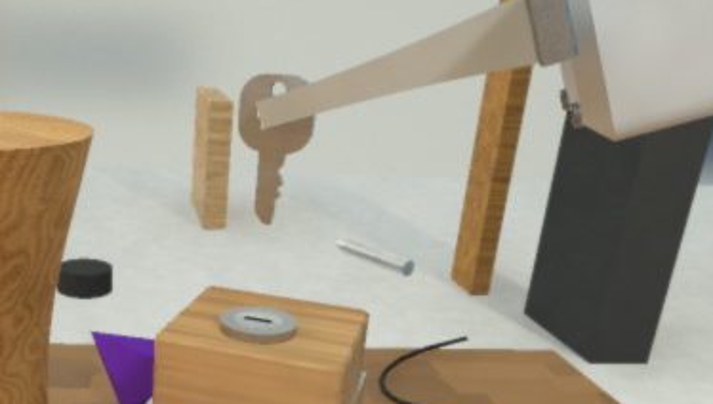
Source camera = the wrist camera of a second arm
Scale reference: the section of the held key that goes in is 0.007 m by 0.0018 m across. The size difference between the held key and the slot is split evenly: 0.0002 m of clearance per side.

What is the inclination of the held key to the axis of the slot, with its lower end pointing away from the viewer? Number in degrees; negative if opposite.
0
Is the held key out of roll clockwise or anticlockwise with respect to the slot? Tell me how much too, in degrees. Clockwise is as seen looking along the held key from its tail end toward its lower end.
Unclear from this view: probably between 21° clockwise and 11° anticlockwise. I'd look again from closer, or from another side.
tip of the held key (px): (267, 223)
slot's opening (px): (258, 319)
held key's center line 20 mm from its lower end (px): (274, 144)
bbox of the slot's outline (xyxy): [243, 316, 272, 323]
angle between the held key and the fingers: 68°
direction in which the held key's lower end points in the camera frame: [-0.05, 0.93, 0.37]
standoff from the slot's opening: 26 mm
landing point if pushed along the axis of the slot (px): (259, 319)
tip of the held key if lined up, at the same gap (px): (266, 223)
